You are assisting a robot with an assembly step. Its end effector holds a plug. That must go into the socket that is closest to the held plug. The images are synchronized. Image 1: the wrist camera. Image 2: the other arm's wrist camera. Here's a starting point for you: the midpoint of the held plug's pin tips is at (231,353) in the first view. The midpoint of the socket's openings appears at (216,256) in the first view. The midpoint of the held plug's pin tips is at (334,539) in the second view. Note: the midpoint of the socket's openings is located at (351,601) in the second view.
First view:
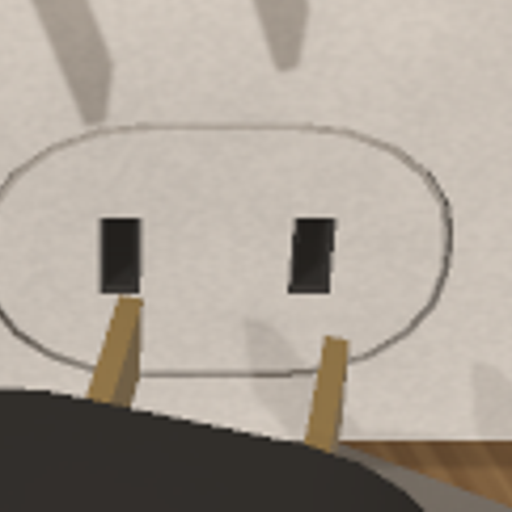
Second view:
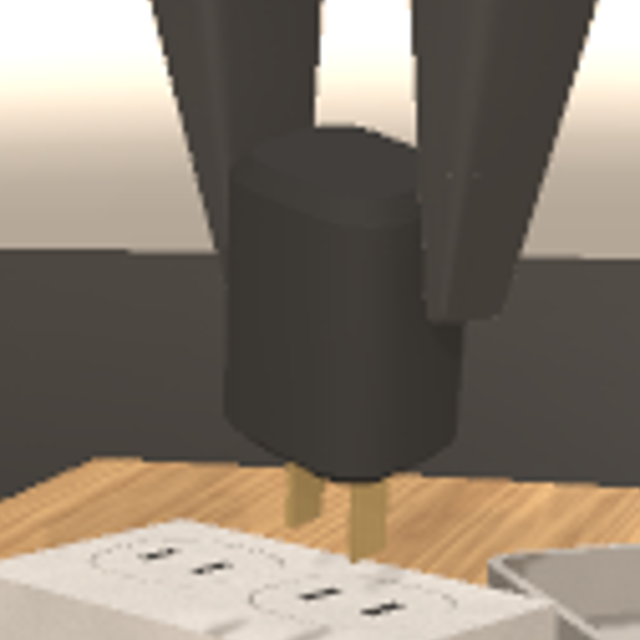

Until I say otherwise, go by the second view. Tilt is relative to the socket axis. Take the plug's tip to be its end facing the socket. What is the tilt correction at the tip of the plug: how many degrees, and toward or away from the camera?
17.5° toward the camera

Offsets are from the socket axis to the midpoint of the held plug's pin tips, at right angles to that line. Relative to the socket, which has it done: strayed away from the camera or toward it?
toward

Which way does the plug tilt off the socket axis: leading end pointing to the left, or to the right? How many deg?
left, 3.2°

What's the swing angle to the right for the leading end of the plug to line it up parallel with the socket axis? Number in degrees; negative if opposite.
+3.2
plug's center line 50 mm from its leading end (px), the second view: (350,218)
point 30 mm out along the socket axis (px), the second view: (348,399)
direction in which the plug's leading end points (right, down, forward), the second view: [-0.03, 0.85, 0.53]
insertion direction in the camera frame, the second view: [0.02, 0.97, 0.25]
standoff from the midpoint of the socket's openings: 9.9 mm
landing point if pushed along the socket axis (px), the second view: (335,605)
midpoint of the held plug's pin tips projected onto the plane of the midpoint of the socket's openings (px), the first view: (220,224)

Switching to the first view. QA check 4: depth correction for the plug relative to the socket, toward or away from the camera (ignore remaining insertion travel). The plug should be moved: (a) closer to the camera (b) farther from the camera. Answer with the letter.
b

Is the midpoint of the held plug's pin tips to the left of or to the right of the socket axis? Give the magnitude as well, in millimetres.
right, 0.5 mm

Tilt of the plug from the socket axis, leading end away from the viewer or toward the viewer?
away
